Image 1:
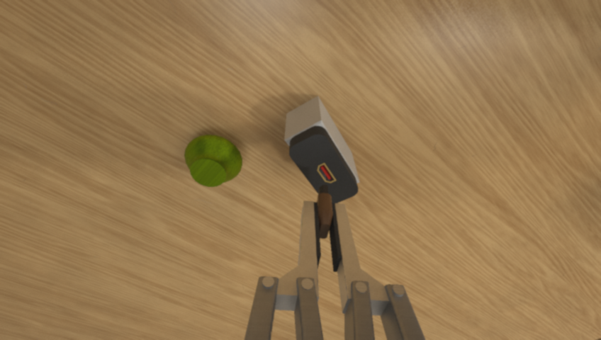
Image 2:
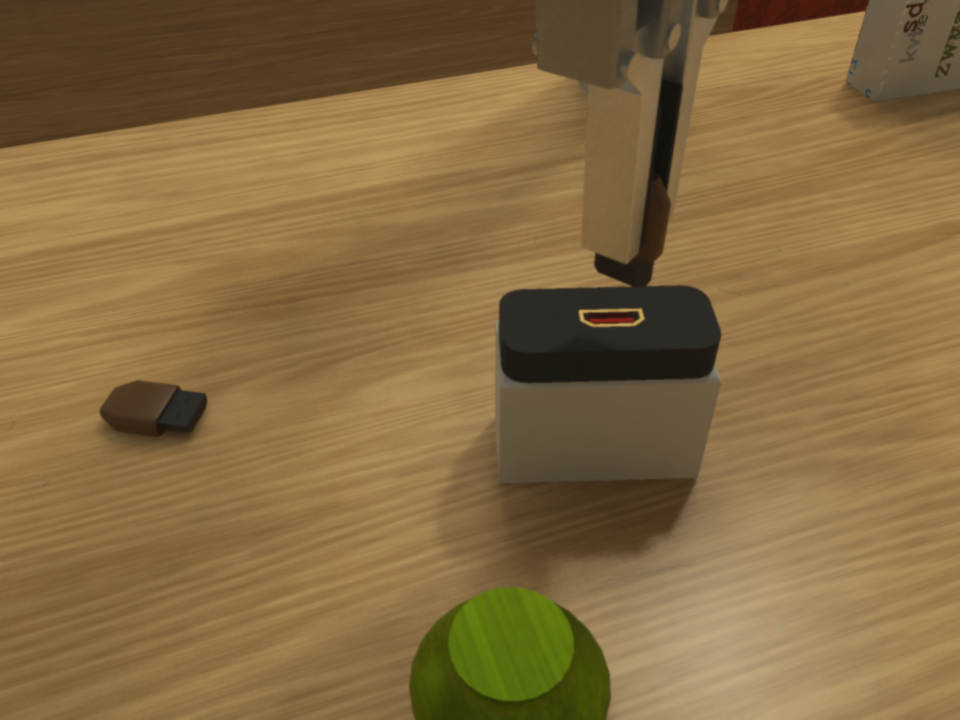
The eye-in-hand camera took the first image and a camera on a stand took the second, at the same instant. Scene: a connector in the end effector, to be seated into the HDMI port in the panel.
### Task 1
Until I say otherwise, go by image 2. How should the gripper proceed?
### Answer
Roll the connector 37° anticlockwise, as seen from its back end. Shift the connector 0.7 mm to the left and 3.8 mm away from the viewer. Then slide it straight in.
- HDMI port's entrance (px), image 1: (325, 173)
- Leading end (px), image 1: (322, 193)
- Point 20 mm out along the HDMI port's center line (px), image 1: (328, 195)
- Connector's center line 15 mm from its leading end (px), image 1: (323, 212)
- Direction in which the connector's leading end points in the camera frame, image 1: [0.02, -0.61, 0.79]
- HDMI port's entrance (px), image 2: (611, 317)
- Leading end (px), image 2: (620, 275)
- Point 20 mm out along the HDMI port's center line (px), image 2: (619, 253)
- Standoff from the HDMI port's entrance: 16.3 mm
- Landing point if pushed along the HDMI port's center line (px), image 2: (613, 327)
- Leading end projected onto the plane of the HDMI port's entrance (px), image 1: (320, 176)
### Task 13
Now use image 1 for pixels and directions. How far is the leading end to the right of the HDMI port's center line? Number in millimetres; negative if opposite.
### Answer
-3.6
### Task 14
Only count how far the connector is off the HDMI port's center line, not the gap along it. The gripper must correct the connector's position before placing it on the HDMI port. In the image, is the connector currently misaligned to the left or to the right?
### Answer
To the left
